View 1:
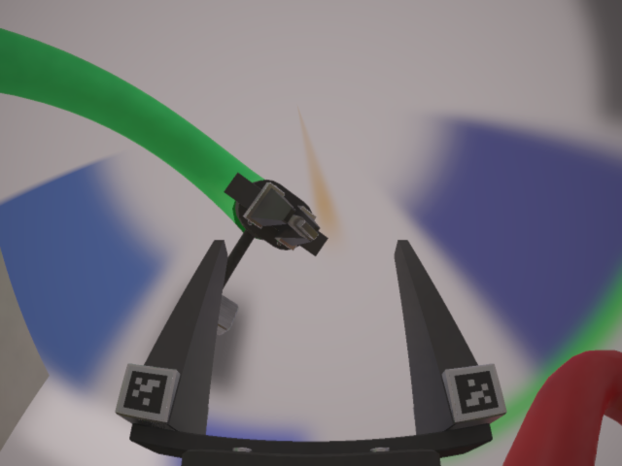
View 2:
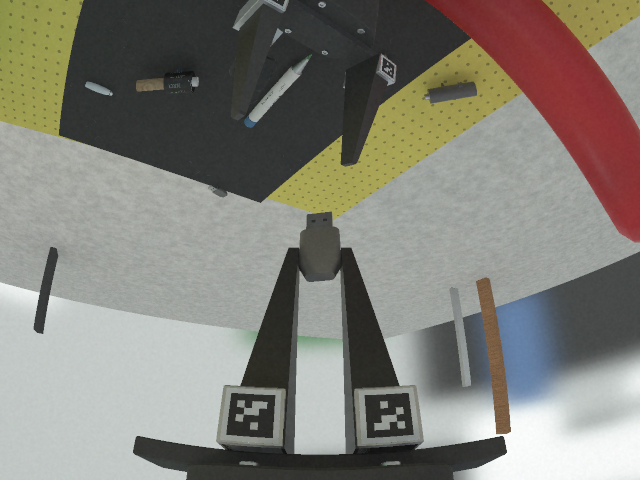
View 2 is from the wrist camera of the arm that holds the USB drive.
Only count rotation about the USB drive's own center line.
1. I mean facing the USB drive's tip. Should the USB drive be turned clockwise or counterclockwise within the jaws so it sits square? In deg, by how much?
8° counterclockwise

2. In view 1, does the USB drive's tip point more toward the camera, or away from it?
Toward
